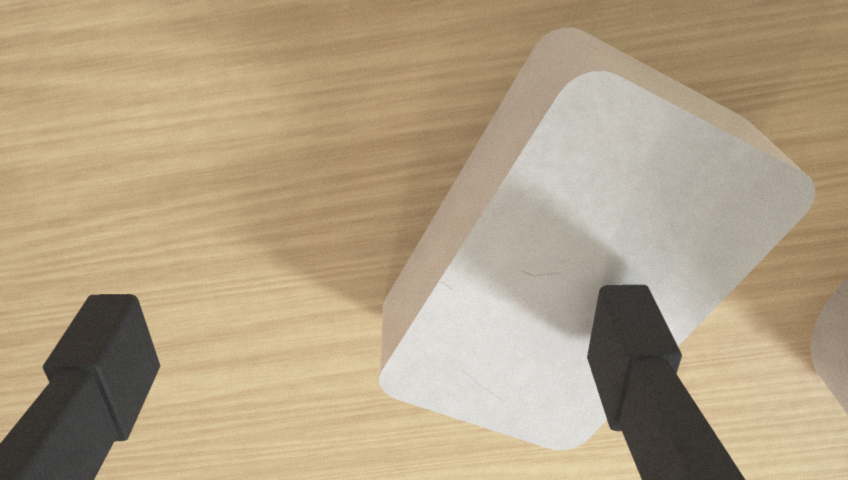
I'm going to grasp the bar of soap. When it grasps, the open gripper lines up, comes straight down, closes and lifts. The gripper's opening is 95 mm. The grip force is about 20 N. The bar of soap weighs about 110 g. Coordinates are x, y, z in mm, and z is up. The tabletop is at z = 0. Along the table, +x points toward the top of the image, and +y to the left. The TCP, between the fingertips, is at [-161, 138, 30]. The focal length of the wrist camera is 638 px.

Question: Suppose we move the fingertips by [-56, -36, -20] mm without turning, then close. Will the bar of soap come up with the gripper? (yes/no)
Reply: no

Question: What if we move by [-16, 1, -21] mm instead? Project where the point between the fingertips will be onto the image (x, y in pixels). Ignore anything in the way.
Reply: [373, 318]

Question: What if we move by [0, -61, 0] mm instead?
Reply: [655, 324]
